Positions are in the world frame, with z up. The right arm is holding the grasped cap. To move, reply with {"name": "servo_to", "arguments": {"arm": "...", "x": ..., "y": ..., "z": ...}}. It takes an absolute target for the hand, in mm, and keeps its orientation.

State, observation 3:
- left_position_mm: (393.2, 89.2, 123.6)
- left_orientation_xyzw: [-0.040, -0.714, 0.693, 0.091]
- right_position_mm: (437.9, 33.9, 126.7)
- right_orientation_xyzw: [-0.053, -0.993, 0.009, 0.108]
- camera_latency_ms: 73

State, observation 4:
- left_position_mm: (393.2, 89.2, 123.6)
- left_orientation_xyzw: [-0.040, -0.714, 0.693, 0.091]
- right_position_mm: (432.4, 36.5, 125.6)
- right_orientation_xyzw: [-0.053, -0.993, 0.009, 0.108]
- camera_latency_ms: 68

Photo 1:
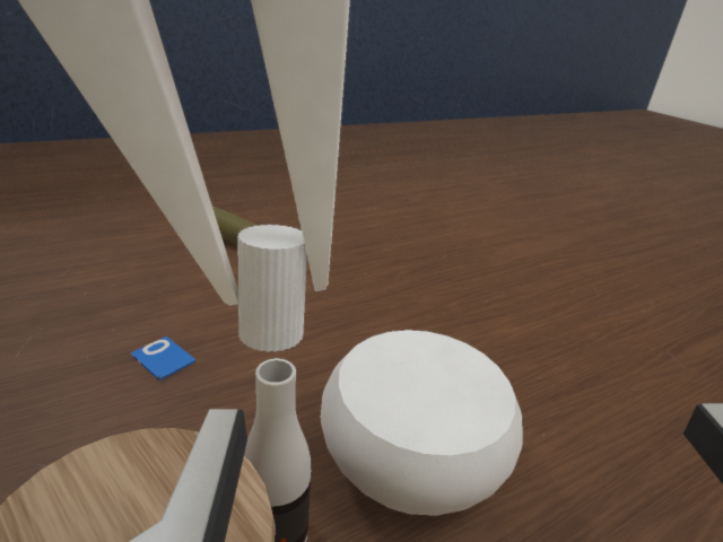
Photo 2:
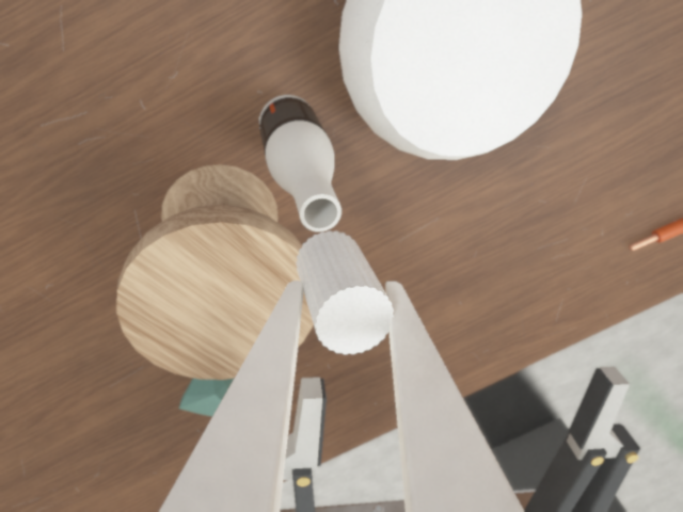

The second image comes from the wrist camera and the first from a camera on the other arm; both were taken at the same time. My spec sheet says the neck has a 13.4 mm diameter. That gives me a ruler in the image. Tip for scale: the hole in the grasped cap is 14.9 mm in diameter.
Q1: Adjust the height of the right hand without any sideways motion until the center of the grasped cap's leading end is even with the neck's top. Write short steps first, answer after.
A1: Now at (432.4, 36.5, 125.6)
Move by (0.0, 0.0, -19.7)
x: 432.4 + 0.0 = 432.4
y: 36.5 + 0.0 = 36.5
z: 125.6 - 19.7 = 105.9
Answer: {"name": "servo_to", "arguments": {"arm": "right", "x": 432.4, "y": 36.5, "z": 105.9}}
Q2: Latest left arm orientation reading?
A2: [-0.040, -0.714, 0.693, 0.091]
